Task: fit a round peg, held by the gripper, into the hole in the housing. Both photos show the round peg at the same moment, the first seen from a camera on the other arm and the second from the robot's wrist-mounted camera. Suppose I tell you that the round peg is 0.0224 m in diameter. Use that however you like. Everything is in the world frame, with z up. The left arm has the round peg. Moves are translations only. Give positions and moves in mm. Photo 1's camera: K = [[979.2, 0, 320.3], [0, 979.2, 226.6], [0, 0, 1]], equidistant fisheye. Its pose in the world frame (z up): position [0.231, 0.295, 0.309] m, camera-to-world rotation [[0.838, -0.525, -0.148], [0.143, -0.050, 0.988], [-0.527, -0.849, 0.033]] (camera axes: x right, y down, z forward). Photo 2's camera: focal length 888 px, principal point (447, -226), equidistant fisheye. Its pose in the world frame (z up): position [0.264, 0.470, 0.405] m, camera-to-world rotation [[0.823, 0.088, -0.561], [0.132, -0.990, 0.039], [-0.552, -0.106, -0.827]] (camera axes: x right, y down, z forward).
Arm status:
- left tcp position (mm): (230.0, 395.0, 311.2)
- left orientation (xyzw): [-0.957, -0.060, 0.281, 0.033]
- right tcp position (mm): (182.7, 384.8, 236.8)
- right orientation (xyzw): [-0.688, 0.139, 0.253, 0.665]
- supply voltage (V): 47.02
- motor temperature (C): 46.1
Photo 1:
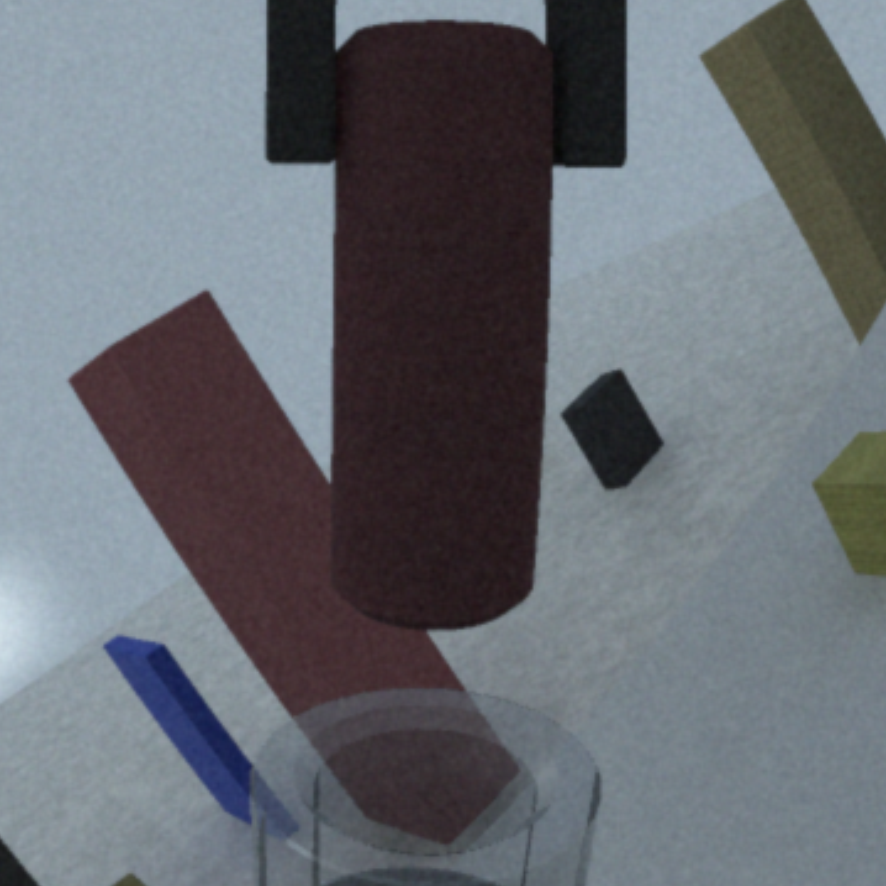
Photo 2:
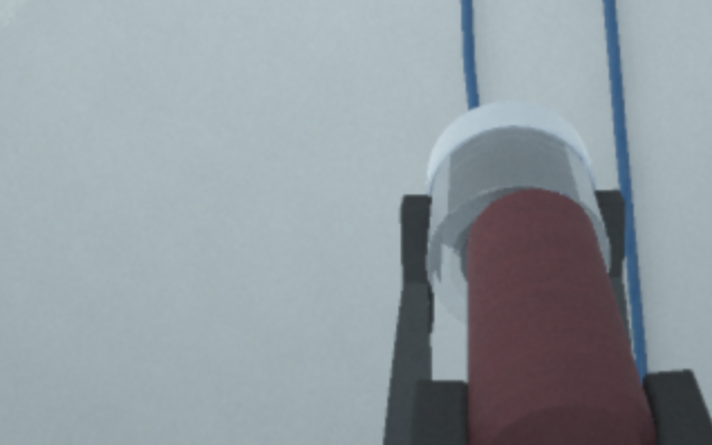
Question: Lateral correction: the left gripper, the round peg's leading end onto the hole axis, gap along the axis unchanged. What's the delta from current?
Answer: (0.6, -13.7, -0.6)
